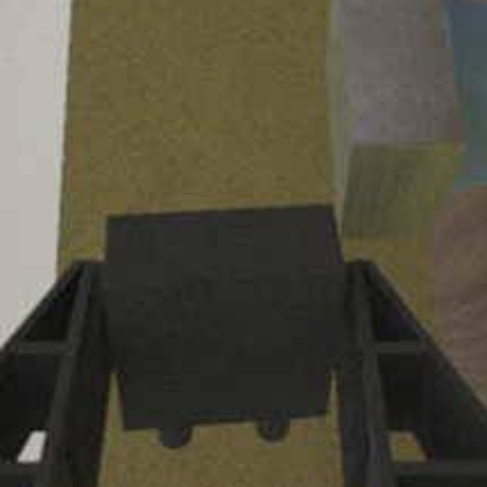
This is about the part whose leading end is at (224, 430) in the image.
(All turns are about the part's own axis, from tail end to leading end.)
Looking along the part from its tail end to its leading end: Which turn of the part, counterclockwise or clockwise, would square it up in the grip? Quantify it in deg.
clockwise, 5°

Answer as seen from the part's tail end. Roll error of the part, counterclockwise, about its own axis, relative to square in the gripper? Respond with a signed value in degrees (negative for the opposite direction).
5

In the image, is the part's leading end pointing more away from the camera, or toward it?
away

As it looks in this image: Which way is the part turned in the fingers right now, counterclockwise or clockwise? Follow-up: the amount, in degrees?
counterclockwise, 5°
